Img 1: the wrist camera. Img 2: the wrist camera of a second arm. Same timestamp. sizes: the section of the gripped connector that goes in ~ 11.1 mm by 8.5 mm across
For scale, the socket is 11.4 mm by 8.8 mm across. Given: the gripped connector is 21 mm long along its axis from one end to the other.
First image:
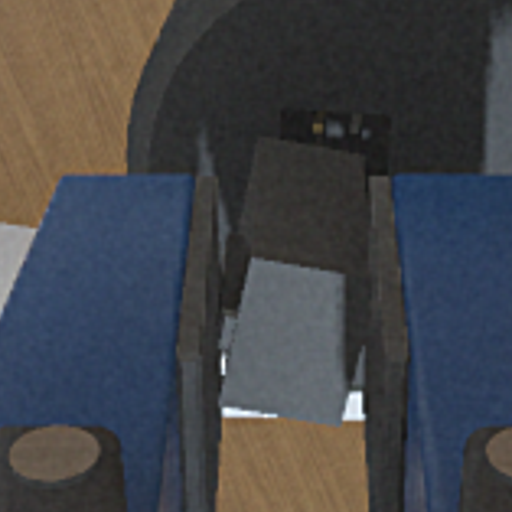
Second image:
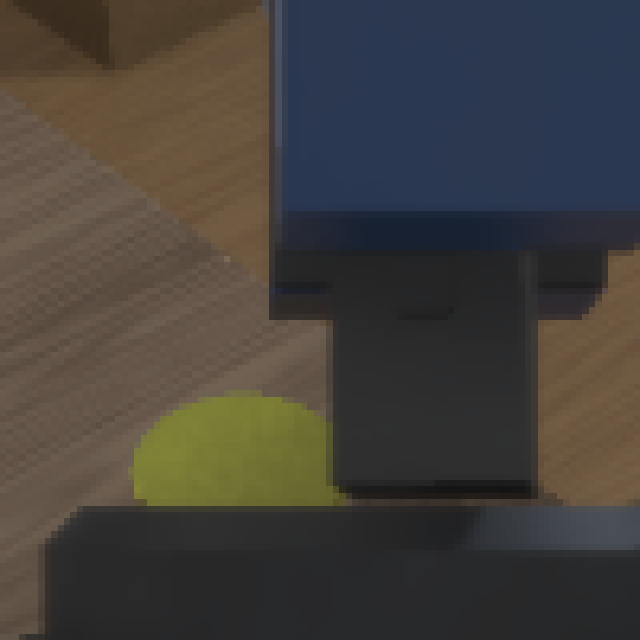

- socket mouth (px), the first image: (333, 175)
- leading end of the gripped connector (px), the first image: (296, 203)
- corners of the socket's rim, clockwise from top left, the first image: (280, 108), (391, 115), (384, 240), (278, 232)
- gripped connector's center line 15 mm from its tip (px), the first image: (297, 299)
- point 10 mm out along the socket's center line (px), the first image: (323, 235)
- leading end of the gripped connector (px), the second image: (436, 494)
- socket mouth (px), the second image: (392, 505)
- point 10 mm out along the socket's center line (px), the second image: (391, 335)
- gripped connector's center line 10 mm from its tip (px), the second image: (434, 323)
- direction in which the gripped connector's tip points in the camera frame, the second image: [0.00, 1.00, -0.08]
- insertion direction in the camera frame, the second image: [0.00, 1.00, 0.02]
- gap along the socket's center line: 0.6 mm
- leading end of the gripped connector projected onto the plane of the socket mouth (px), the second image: (436, 505)
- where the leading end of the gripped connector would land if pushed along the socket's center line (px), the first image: (297, 199)

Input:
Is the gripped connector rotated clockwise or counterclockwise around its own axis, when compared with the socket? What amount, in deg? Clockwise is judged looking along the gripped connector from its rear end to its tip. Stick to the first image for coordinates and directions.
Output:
10° clockwise

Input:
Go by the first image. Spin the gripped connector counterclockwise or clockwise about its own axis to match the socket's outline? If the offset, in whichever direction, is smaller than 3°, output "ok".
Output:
counterclockwise

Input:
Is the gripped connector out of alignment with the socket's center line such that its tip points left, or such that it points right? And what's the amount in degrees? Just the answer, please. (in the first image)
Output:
6° left

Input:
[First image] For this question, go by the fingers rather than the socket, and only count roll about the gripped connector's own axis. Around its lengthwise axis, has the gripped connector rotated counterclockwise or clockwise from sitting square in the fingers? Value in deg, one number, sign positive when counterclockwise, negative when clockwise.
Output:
-12

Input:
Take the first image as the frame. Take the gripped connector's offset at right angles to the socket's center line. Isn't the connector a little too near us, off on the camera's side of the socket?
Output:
No
